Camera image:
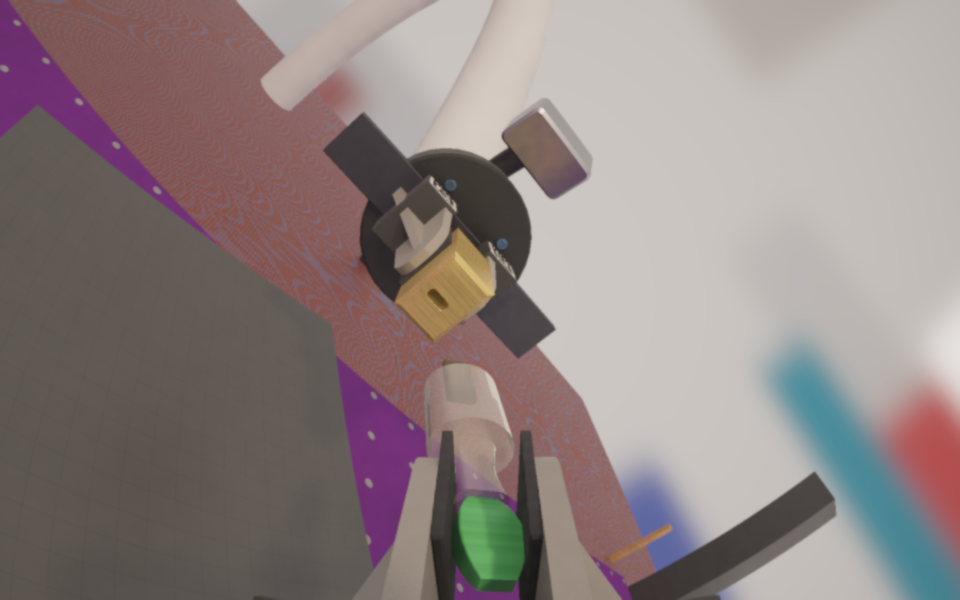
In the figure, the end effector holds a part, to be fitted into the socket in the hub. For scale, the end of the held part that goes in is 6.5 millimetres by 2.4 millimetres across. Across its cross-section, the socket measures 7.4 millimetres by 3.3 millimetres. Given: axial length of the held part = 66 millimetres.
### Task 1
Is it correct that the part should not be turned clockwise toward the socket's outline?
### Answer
No
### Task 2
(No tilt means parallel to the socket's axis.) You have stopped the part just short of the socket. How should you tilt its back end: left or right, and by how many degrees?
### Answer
Left, 5°
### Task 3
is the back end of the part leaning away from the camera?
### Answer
no
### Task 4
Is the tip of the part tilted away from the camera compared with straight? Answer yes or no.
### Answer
yes
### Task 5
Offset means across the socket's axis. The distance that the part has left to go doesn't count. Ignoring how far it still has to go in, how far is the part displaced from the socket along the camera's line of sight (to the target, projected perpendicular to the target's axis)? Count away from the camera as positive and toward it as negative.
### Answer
+5.4 mm
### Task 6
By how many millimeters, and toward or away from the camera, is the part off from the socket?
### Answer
5.4 mm away from the camera.
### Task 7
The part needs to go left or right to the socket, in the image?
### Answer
Left
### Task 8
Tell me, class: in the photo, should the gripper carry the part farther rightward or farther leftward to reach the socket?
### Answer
It should carry it farther leftward.
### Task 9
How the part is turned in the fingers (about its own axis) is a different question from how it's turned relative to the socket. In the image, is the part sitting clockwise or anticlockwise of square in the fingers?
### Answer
clockwise
